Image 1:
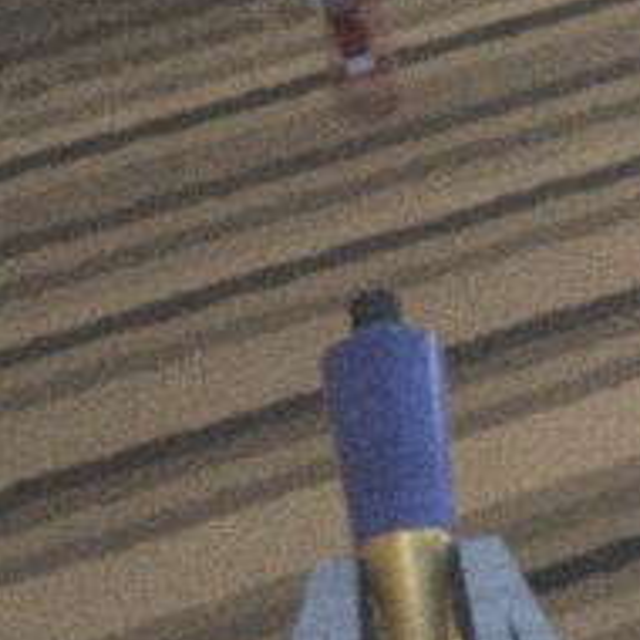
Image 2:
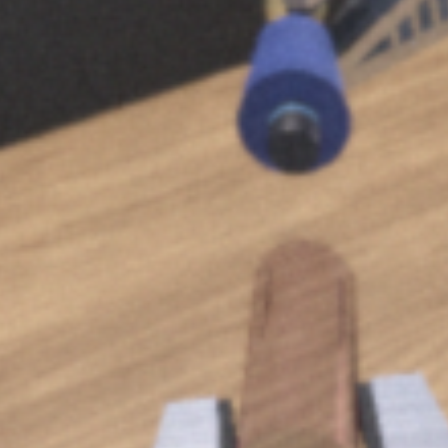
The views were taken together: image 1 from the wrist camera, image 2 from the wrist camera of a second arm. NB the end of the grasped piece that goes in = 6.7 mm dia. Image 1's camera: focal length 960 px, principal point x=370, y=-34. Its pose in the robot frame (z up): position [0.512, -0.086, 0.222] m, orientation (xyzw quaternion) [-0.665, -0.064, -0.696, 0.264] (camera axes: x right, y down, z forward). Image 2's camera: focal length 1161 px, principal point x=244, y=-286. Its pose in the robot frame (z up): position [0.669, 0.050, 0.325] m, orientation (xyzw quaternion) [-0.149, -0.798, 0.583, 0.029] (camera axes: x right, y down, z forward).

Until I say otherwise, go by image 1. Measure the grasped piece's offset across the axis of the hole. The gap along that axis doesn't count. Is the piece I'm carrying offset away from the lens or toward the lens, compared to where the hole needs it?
It's offset away from the lens.
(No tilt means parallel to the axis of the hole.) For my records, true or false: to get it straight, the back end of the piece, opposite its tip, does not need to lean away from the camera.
True
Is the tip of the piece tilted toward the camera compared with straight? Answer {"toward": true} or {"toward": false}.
{"toward": true}
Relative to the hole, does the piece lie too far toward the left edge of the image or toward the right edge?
It lies too far toward the left edge.
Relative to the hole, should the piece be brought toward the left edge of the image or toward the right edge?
It should be brought toward the right edge.
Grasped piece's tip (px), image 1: x=374, y=302
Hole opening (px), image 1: x=368, y=106
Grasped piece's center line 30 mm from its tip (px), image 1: x=408, y=569
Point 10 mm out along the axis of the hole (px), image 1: x=376, y=162
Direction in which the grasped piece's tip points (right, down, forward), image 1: [-0.12, -0.71, 0.70]
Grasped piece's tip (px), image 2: x=293, y=152
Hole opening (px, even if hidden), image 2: x=305, y=284
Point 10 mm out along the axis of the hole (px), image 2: x=308, y=223
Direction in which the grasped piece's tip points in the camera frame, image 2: [-0.05, 0.19, -0.98]
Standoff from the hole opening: 0.029 m
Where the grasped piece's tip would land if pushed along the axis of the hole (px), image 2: x=282, y=311
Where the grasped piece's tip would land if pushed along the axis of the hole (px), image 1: x=351, y=120
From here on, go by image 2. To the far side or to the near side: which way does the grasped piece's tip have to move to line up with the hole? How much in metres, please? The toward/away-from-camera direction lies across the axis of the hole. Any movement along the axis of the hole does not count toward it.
Near side, 0.003 m
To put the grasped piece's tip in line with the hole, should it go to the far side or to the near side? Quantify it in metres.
Near side, 0.003 m
